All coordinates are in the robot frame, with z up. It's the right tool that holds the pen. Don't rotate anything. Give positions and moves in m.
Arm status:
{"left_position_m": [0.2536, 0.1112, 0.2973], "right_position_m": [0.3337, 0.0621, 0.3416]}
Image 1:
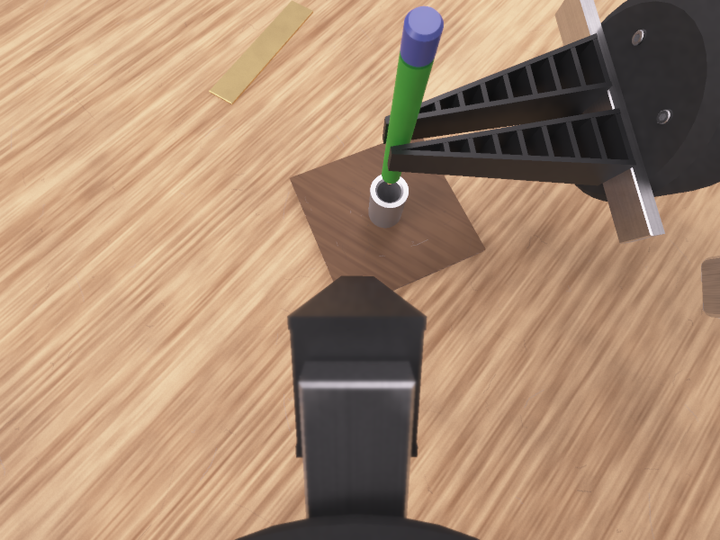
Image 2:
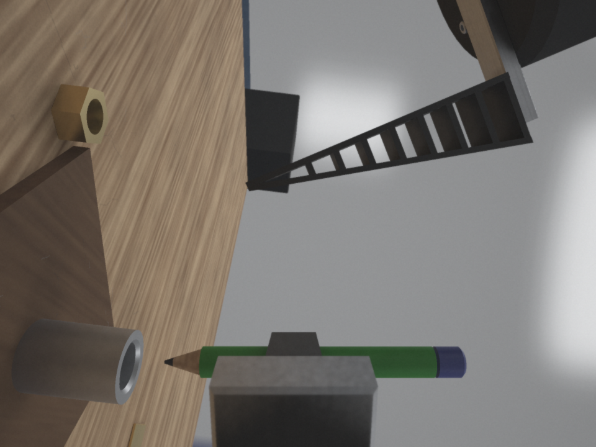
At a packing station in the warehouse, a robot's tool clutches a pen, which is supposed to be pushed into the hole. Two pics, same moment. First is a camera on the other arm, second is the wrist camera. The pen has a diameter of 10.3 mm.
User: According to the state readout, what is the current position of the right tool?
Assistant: [0.3337, 0.0621, 0.3416]
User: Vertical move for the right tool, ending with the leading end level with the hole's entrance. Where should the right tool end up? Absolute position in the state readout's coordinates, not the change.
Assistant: [0.3337, 0.0621, 0.3308]
